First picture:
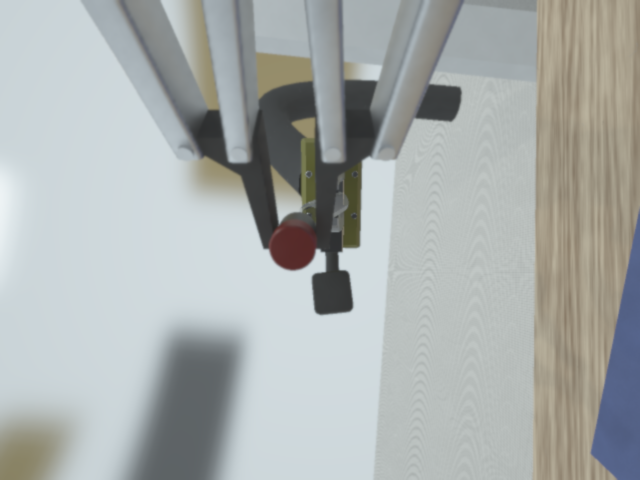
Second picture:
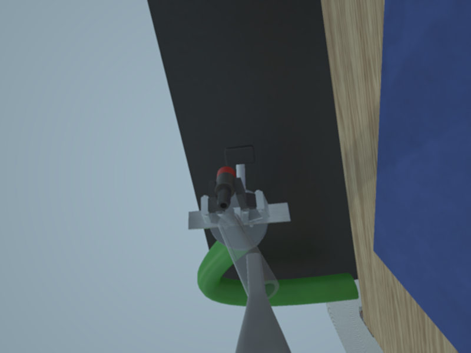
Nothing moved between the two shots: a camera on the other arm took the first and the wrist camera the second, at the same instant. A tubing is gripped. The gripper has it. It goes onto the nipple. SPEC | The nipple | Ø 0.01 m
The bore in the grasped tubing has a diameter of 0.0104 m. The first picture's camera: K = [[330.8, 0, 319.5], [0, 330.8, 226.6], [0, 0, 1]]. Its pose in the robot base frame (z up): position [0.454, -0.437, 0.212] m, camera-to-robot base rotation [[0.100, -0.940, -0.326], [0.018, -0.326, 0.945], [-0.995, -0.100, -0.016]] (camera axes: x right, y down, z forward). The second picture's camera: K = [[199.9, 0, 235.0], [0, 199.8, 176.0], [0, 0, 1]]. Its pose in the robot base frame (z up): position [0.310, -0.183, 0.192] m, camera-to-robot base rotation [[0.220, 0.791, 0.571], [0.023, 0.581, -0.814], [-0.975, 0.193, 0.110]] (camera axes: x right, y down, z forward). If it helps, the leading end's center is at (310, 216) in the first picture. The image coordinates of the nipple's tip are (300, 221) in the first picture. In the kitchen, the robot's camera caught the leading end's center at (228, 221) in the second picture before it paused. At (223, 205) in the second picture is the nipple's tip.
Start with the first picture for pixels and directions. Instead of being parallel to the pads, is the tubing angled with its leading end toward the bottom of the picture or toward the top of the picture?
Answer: Down

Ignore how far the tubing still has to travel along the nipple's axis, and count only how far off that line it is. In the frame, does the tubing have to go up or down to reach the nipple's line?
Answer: It has to go up in the frame.

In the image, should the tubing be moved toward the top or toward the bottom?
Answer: Top

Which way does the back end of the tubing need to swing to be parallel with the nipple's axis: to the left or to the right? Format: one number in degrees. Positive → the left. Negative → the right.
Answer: 21

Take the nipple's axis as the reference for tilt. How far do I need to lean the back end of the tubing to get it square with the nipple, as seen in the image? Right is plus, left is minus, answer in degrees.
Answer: -21°

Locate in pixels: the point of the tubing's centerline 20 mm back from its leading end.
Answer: (323, 209)

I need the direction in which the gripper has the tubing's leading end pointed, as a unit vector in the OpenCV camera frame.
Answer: [-0.35, 0.22, -0.91]

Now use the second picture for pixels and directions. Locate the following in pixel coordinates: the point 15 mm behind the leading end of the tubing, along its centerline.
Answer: (237, 238)

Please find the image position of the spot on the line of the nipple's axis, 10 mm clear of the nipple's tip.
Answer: (222, 215)

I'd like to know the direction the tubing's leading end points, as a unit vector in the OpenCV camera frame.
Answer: [-0.34, -0.44, 0.83]

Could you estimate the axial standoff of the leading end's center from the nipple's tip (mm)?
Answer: 18.0

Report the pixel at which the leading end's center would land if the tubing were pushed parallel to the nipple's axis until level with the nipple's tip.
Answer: (229, 203)

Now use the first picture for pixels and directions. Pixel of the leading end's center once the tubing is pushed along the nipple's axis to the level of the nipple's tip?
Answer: (309, 223)

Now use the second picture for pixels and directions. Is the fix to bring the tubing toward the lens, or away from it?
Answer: Away from the lens, 1.9 mm.

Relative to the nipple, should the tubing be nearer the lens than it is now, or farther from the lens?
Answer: Farther
